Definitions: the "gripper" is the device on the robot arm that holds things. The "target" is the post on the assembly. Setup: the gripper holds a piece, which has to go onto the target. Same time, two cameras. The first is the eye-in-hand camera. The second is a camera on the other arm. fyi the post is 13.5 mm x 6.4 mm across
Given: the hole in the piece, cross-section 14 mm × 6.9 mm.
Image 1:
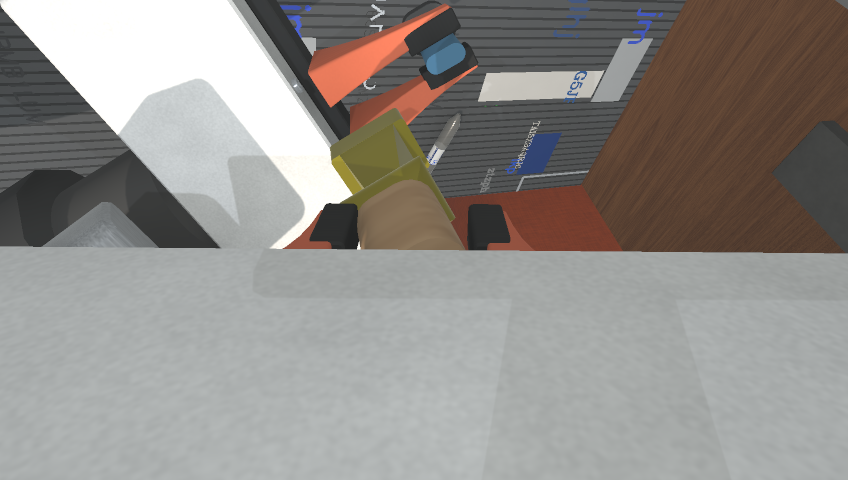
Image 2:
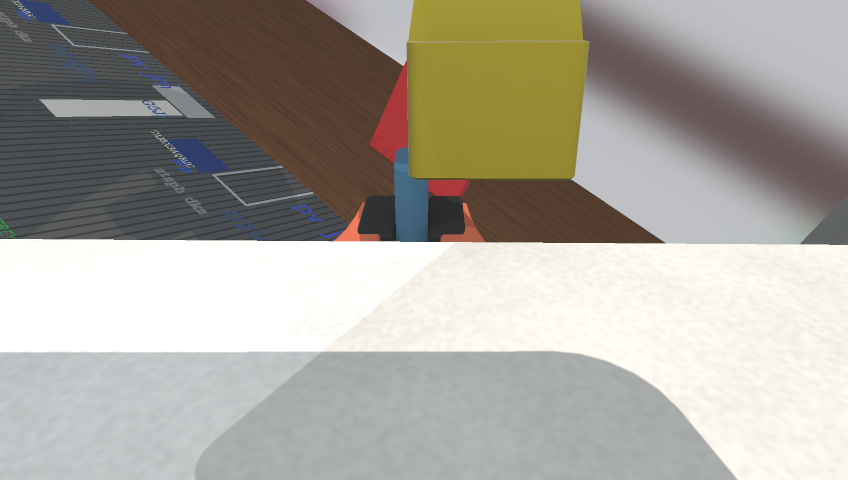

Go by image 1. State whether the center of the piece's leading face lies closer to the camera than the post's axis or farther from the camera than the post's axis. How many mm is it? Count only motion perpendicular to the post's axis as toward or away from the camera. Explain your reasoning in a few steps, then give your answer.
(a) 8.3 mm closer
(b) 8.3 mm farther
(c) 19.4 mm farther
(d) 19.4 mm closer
Image 1: leading end at (376, 149), post at (445, 58)
Image 2: leading end at (483, 152), post at (411, 158)
Let g be the gap along the axis, d the offset away from image 1's camera, and s the offset to the right in image 1
s ≈ -28.6 mm
In image 1 it looks 12.0 mm out along the axis: 0.24 g + 0.92 d + 0.32 s = 12.0
In image 2 it looks 0.7 mm out along the axis: 0.93 g - 0.12 d + 0.34 s = 0.7
Solving: g = 13.7 mm, d = 19.4 mm
Final answer: c
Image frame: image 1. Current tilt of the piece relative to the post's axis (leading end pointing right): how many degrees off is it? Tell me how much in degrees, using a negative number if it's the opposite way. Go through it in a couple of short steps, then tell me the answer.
Leading end at (376, 149)
50 mm back along its center line: (399, 213)
If it were straight, that would be at (378, 225)
The difference has a component of 22.7 px right
At about 4.16 px/mm, that's 22.7 / 4.16 = 5.5 mm
Its tail end leans asin(5.5 / 50) = 6° that way, so its leading end points left
Final answer: -6
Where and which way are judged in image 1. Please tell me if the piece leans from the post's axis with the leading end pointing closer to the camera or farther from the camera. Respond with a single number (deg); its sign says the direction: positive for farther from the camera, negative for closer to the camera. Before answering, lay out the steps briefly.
If it were straight, the piece would be seen about 21° from end-on
It's seen about 19° from end-on
Its tail end leans 21 - 19 = 2° closer to the camera, so its leading end points farther from the camera
Final answer: 2
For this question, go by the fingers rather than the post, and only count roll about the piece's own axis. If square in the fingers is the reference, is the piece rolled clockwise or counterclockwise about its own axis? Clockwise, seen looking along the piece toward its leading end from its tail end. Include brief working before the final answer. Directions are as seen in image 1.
Across its leading end, its midline runs from (343, 169) to (409, 129)
Square in the fingers, that would run from (337, 152) to (414, 147)
So it's rolled about 29° counterclockwise
Final answer: counterclockwise
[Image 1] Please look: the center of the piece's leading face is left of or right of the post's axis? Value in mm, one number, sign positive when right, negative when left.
-28.6
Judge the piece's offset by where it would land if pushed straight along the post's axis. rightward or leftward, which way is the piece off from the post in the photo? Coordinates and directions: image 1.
leftward
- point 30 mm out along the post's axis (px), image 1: (459, 82)
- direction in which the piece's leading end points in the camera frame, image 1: [-0.18, -0.44, 0.88]
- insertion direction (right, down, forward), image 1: [-0.09, -0.50, 0.86]
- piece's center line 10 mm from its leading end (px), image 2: (486, 70)
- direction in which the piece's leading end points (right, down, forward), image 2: [0.01, 0.92, 0.38]
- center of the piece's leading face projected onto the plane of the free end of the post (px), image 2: (478, 245)
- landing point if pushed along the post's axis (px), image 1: (375, 135)
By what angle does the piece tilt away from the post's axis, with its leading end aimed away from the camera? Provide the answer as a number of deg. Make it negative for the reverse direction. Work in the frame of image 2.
-7
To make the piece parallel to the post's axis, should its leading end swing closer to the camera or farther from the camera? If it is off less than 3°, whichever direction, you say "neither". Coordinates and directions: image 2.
farther
